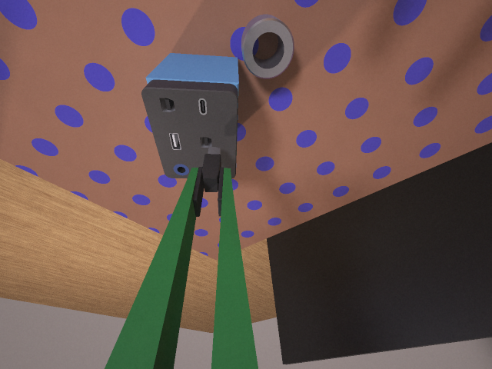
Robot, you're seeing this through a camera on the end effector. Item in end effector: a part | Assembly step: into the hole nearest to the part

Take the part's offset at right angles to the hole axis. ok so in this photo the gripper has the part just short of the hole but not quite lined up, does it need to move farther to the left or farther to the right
farther to the left
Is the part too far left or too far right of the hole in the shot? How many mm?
Right, 7 mm
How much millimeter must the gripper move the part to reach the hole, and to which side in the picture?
7 mm to the left
